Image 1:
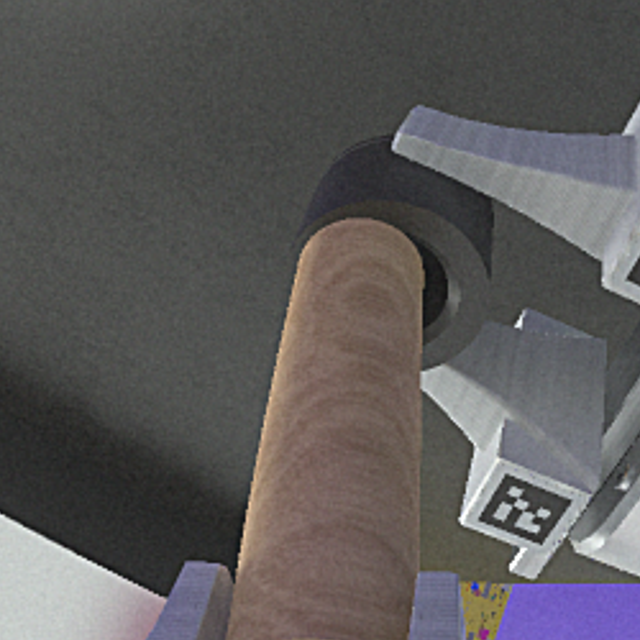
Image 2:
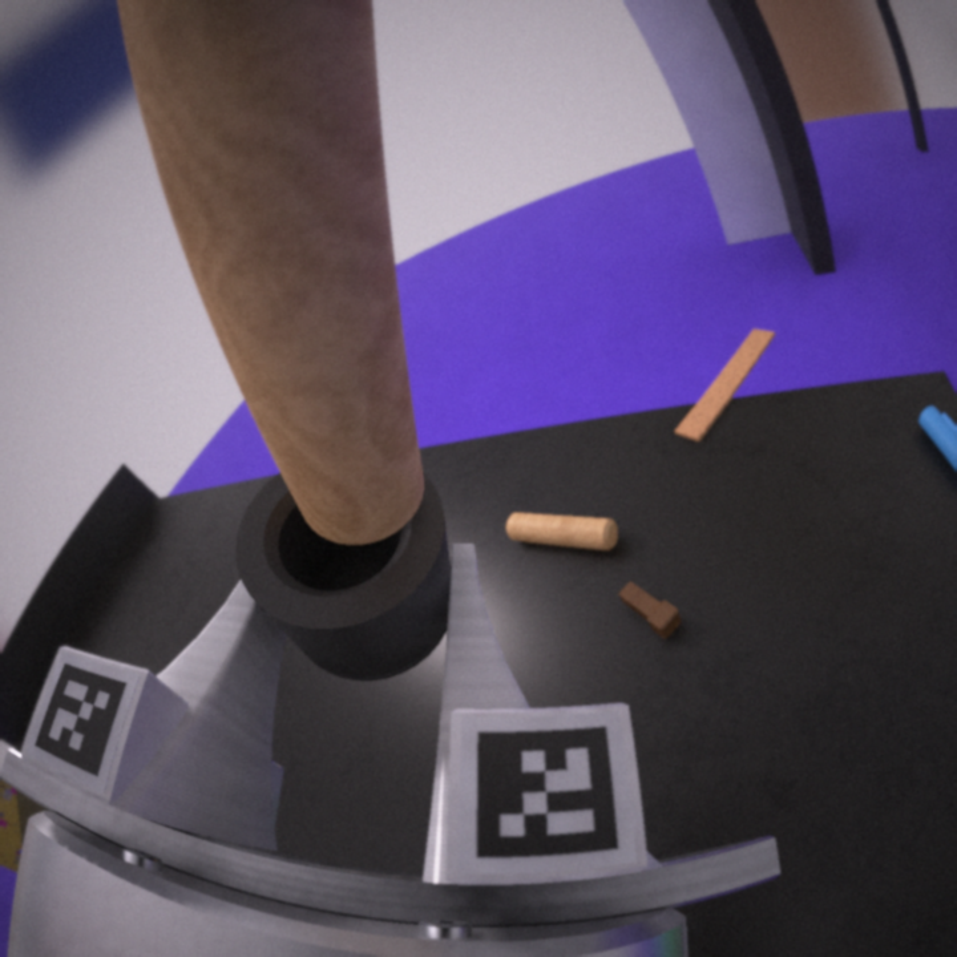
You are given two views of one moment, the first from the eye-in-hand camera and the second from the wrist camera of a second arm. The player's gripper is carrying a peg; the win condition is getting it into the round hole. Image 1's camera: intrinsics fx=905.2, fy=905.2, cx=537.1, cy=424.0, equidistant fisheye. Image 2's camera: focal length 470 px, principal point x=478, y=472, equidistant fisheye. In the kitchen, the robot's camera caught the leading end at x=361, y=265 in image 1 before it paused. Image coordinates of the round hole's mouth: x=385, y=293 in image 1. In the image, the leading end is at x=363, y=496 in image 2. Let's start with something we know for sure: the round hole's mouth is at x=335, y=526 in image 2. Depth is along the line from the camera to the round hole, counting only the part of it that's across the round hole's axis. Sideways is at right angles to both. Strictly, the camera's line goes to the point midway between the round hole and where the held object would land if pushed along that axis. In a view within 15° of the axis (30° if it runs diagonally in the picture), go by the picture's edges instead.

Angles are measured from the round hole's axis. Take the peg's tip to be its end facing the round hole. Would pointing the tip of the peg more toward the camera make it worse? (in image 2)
No
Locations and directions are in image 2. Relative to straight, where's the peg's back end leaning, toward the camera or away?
It's leaning toward the camera.
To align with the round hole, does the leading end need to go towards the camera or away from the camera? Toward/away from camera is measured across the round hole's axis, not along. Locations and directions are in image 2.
Towards
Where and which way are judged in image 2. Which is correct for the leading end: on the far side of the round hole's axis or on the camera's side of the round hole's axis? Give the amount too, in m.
Far side, 0.0027 m
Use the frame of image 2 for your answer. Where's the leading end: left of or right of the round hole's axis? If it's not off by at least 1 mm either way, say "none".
Right
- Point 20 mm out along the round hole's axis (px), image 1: x=367, y=379
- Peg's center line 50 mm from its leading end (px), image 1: x=332, y=533
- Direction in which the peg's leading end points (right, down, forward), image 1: [-0.09, -0.67, 0.74]
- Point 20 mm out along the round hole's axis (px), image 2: x=290, y=419
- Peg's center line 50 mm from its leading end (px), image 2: x=263, y=114
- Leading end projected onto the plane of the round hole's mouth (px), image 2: x=364, y=499
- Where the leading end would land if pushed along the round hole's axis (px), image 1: x=362, y=263
